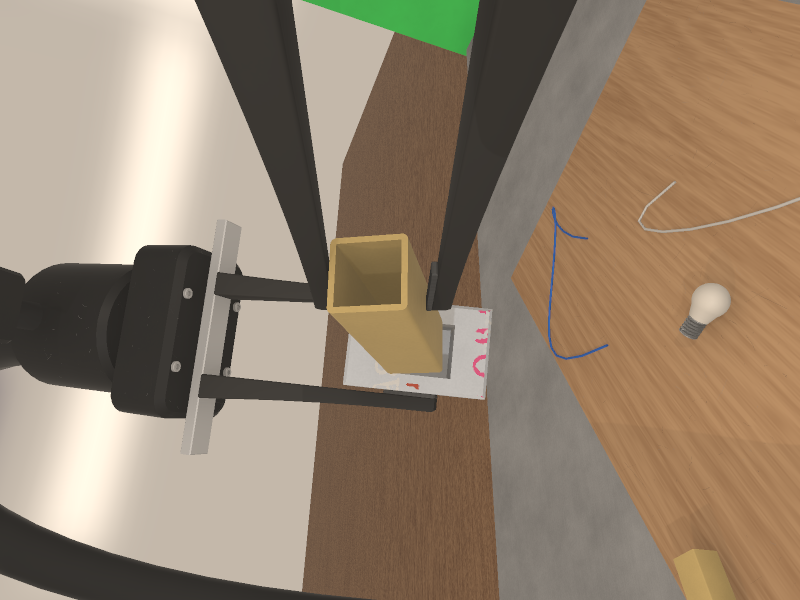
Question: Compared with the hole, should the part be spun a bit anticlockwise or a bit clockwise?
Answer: clockwise
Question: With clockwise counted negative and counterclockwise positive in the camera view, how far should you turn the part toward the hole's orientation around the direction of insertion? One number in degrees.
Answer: -6°
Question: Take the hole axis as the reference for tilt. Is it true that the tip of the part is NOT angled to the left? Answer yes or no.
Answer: yes
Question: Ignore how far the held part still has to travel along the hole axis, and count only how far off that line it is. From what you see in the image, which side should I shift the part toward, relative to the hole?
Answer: The right
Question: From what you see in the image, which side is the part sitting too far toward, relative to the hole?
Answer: The left
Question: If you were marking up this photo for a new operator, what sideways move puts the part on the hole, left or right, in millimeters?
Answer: Right, 4.7 mm
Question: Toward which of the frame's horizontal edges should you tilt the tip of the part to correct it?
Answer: Toward the top edge
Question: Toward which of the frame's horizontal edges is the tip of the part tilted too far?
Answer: Toward the bottom edge
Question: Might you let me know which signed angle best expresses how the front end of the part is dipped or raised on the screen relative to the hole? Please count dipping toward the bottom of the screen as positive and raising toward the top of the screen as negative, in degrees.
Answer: +10°
